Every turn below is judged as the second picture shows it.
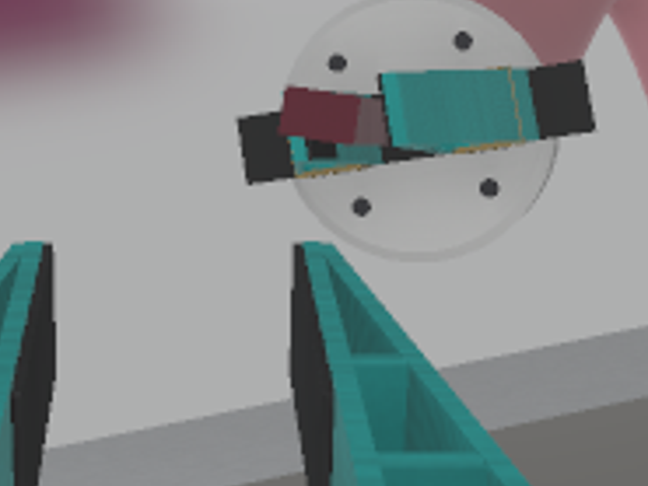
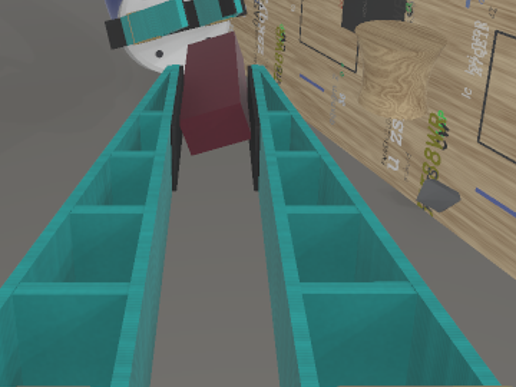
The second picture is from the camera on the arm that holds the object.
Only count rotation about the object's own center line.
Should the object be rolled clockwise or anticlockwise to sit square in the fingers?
clockwise
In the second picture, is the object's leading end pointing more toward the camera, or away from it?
away
